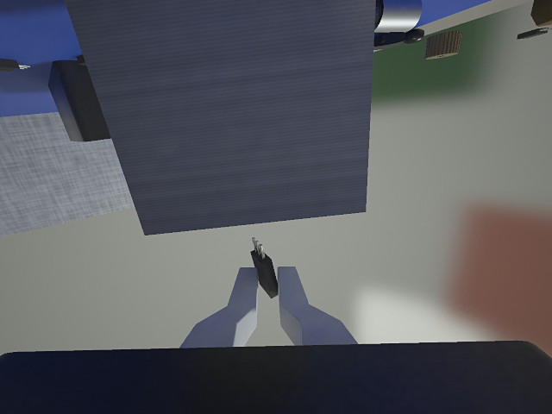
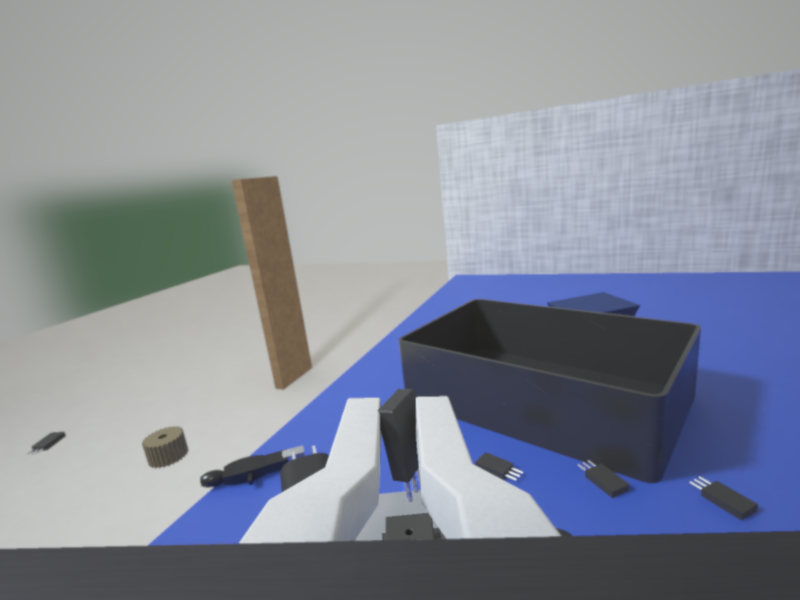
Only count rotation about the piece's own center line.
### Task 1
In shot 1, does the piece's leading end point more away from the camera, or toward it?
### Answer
toward

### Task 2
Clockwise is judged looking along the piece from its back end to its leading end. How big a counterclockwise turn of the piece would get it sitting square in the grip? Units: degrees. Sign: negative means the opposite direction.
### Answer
27
